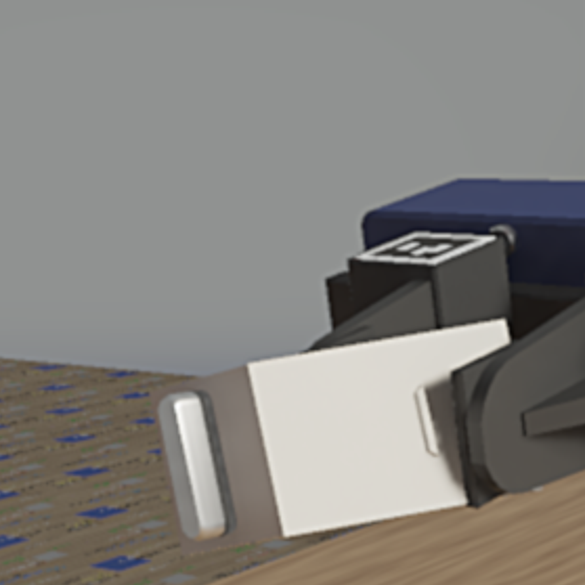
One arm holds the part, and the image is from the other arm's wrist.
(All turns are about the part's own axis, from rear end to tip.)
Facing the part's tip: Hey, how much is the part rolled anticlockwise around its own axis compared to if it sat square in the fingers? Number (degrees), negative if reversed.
17
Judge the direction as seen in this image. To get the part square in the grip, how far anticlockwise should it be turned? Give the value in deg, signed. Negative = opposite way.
-17
